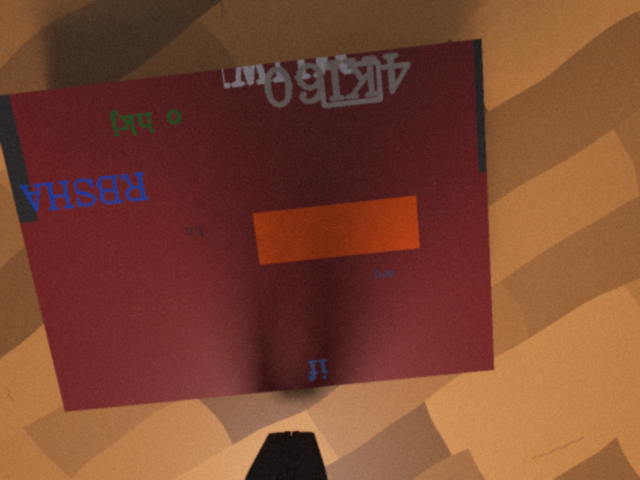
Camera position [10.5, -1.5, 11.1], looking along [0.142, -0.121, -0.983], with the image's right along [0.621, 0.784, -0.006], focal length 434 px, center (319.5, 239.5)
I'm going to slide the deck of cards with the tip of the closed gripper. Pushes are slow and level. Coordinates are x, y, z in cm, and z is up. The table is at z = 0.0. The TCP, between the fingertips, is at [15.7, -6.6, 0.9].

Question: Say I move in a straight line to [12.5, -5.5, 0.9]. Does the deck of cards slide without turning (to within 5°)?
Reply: No.
